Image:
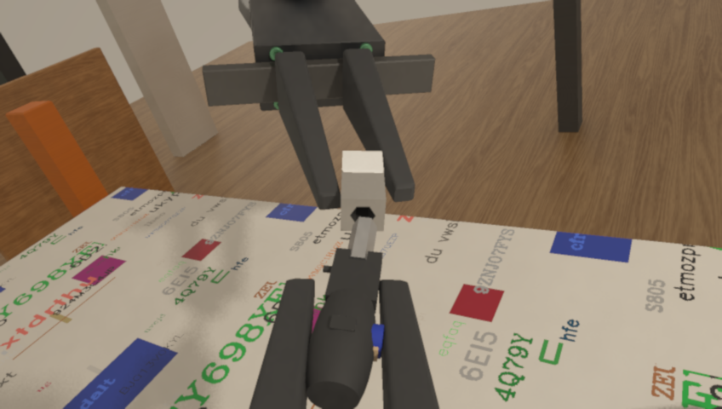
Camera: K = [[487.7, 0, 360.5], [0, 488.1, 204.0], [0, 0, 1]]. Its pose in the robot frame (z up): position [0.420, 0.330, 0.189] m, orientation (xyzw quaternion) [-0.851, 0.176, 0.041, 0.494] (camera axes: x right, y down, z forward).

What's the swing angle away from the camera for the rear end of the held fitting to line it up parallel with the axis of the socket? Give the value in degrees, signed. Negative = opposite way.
+1
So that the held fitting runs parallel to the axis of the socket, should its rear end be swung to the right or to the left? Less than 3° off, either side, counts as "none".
right
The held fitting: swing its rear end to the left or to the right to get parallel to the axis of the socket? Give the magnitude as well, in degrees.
right, 8°
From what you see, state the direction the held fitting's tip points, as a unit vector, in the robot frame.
[0.40, 0.91, 0.05]
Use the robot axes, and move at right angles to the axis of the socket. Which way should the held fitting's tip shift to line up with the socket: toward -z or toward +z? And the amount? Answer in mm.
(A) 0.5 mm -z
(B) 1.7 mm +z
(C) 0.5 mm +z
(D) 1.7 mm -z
D
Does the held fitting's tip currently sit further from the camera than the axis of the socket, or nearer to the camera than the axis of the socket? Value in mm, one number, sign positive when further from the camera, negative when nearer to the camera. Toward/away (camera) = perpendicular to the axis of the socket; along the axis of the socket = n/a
-1.9
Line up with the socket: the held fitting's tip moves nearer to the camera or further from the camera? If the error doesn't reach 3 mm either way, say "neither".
neither
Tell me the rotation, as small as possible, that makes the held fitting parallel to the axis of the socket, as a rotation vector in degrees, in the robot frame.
[2, -1, 7]
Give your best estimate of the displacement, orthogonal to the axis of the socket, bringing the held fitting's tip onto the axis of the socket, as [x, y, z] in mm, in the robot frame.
[-0.8, 0.4, -1.7]
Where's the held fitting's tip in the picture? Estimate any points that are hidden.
(365, 225)
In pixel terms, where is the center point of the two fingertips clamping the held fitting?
(347, 286)
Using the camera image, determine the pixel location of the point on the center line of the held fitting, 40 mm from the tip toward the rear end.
(337, 371)
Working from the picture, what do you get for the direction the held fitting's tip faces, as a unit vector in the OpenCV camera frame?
[0.12, -0.59, 0.80]
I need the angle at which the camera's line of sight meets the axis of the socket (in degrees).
38°
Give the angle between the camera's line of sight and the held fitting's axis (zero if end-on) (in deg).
40°
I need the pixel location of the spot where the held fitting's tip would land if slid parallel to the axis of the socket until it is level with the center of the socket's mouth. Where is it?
(364, 209)
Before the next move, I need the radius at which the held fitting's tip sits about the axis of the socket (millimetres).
2.0 mm
